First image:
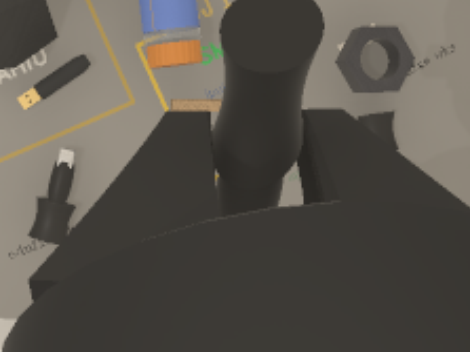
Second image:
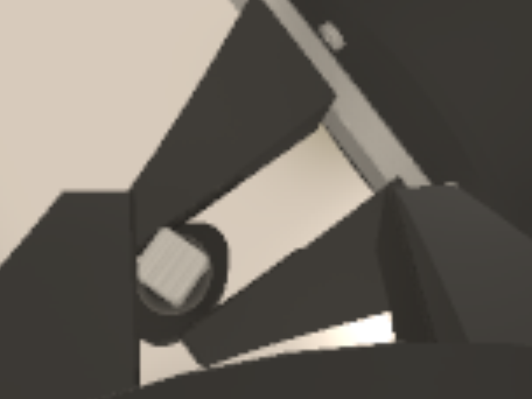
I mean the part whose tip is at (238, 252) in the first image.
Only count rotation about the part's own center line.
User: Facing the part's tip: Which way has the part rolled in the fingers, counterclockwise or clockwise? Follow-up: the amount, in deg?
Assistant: 19° counterclockwise
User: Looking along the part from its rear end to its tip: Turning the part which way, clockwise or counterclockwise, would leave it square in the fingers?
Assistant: Counterclockwise
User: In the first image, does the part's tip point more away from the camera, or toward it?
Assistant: Away
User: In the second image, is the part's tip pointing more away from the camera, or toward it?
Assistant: Toward
